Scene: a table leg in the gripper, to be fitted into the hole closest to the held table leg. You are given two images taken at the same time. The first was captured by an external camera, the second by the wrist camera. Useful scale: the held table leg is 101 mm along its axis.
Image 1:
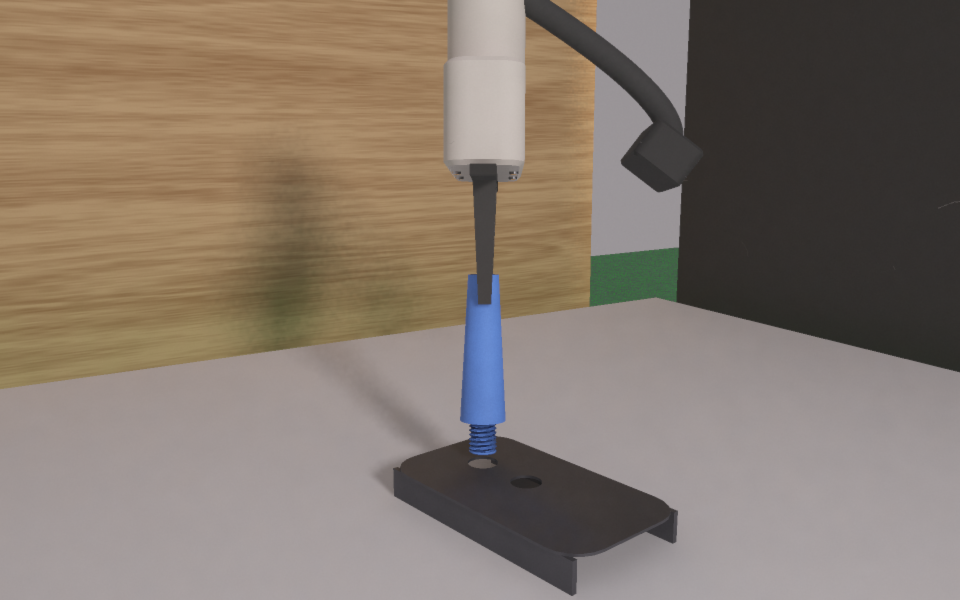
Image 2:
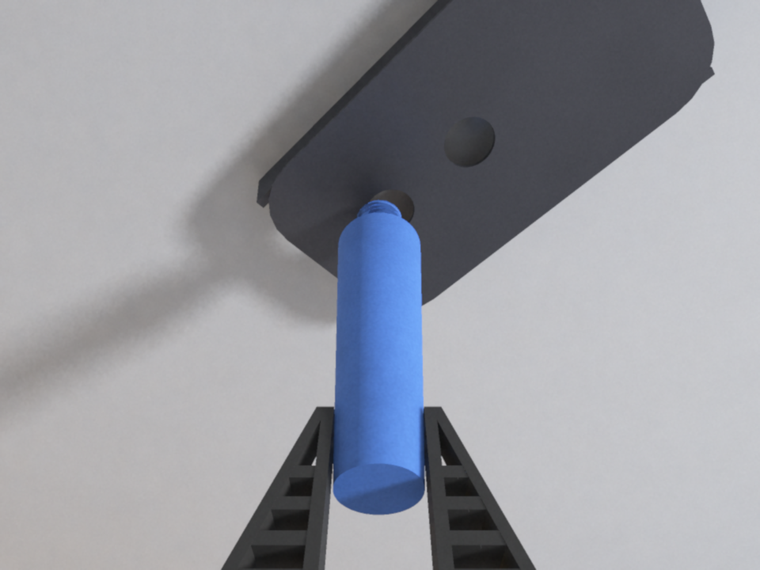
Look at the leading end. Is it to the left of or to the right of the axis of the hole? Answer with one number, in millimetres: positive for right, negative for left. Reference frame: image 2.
-4
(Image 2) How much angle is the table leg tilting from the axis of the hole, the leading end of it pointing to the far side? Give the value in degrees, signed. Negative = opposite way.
2
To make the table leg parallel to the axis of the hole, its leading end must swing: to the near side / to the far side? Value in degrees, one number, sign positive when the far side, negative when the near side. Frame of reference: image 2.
-2
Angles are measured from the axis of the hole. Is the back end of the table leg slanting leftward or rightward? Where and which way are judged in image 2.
It slants leftward.
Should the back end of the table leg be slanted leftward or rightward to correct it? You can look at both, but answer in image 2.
It should be slanted rightward.
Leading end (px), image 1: (482, 451)
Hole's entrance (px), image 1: (482, 462)
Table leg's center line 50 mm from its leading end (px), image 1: (483, 364)
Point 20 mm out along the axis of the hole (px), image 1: (482, 428)
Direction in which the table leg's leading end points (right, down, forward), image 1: [0.00, 1.00, 0.07]
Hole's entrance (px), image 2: (390, 211)
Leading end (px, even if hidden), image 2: (379, 219)
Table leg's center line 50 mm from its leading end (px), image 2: (379, 313)
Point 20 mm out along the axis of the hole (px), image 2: (400, 242)
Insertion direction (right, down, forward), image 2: [-0.14, -0.60, 0.79]
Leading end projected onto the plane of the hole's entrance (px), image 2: (377, 213)
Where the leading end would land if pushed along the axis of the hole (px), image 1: (482, 459)
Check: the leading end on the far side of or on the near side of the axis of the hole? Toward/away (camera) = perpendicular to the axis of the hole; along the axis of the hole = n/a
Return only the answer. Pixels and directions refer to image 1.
Far side
